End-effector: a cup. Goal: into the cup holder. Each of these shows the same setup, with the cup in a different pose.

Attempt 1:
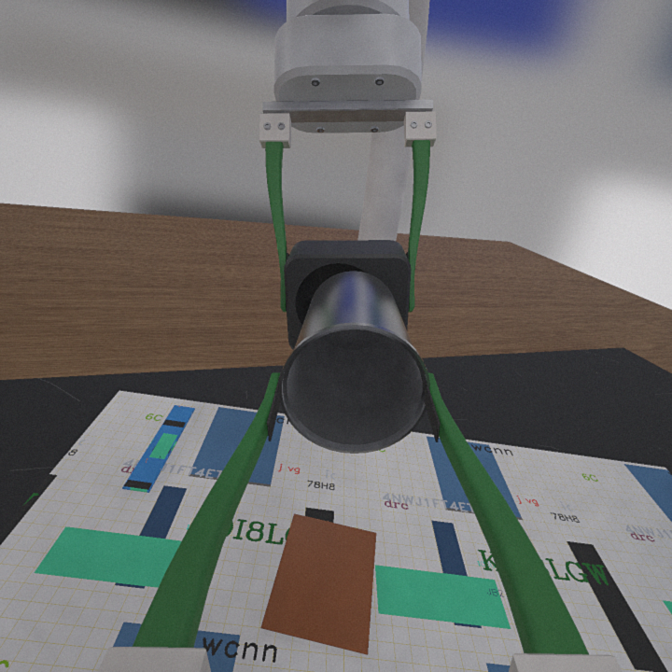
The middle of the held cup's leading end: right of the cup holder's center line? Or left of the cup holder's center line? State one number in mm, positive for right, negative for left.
+7.5
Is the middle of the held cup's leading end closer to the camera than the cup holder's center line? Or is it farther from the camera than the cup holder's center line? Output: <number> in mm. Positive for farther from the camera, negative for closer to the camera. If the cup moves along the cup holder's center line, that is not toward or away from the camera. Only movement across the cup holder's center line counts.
-0.8
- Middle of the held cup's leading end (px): [352, 312]
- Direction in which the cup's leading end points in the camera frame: [0.03, -0.43, 0.90]

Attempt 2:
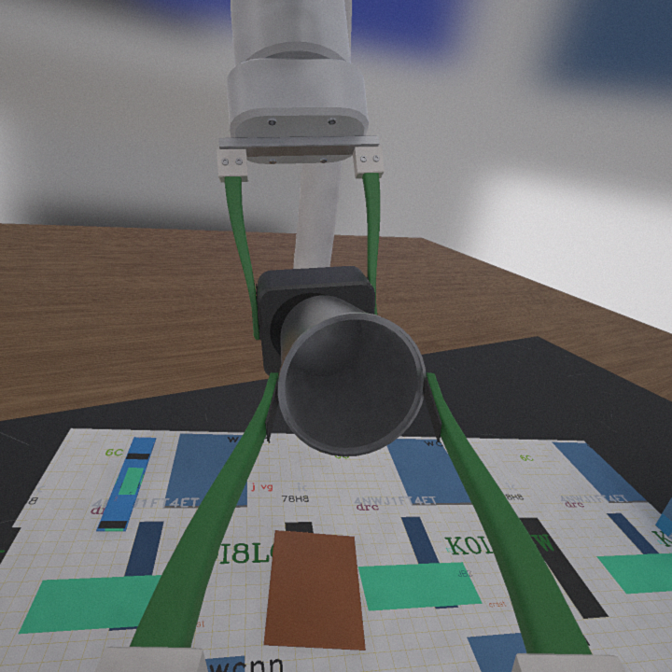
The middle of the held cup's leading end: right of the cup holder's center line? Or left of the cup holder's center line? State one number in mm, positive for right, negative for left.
+5.4
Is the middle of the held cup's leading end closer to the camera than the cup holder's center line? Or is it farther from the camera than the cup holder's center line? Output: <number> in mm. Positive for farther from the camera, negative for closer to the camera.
-5.7
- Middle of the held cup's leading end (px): [322, 337]
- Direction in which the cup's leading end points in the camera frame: [-0.17, -0.23, 0.96]
